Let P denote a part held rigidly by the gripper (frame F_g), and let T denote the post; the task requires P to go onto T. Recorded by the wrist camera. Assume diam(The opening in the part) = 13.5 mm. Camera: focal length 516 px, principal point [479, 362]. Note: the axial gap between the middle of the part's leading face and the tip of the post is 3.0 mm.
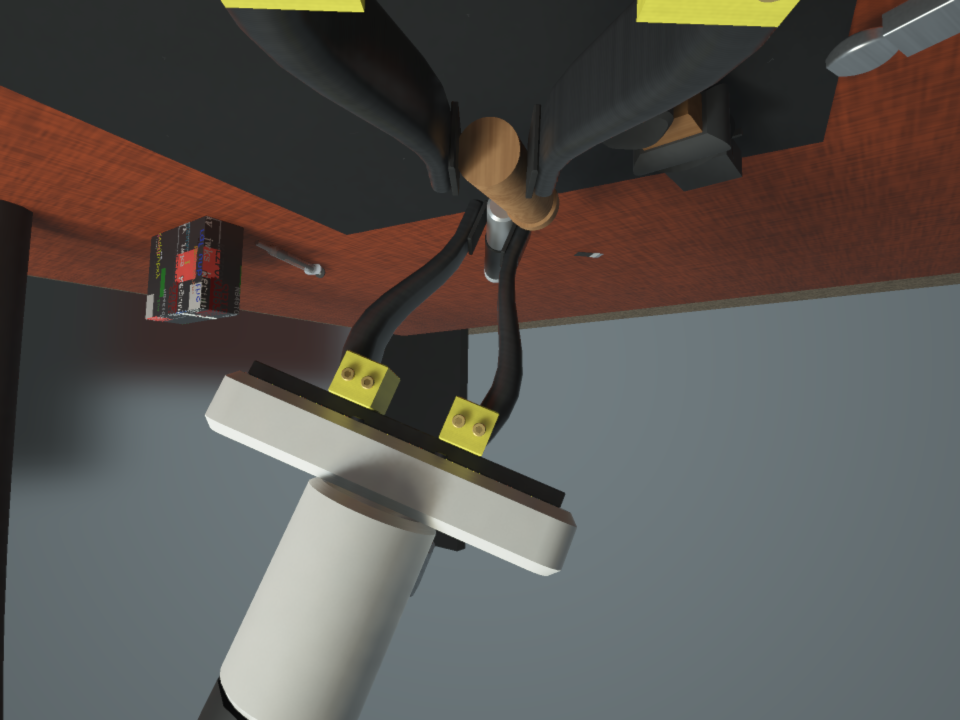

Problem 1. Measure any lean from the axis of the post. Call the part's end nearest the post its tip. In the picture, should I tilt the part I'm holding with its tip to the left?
Yes
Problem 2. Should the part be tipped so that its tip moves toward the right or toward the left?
Its tip should move toward the left.
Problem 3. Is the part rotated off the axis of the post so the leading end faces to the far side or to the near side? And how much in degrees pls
10.9 deg to the far side
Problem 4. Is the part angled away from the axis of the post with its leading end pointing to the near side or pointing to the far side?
far side
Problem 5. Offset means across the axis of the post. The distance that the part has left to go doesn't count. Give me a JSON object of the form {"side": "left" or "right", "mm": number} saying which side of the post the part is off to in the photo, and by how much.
{"side": "right", "mm": 12}
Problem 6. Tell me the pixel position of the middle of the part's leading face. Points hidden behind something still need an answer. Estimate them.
[534, 204]
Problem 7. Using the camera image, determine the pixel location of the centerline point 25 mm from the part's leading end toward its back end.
[521, 190]
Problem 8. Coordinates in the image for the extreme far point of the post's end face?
[505, 193]
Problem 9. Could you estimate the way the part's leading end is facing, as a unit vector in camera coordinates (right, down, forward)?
[0.27, -0.10, 0.96]
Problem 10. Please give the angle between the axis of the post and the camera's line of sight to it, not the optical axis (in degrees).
18.9
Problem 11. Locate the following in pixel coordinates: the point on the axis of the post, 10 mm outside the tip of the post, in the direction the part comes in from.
[503, 196]
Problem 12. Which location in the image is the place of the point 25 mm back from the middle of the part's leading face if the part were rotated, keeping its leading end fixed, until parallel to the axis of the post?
[541, 179]
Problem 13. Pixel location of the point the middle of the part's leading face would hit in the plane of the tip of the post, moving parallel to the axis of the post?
[533, 207]
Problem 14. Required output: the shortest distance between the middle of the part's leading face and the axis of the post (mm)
12
